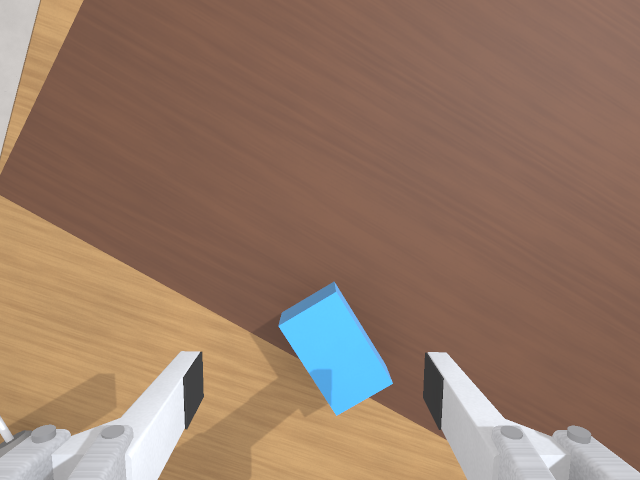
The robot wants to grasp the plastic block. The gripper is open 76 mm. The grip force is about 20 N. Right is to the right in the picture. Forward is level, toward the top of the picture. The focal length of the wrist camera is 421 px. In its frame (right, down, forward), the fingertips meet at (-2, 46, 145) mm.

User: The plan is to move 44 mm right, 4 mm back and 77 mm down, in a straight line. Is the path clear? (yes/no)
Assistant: no

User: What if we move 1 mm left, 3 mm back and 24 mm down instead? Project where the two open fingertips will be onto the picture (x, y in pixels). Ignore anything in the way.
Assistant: (215, 353) and (405, 354)

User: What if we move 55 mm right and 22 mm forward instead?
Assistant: (365, 312) and (588, 313)

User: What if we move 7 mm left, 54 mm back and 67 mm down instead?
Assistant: (228, 413) and (374, 414)
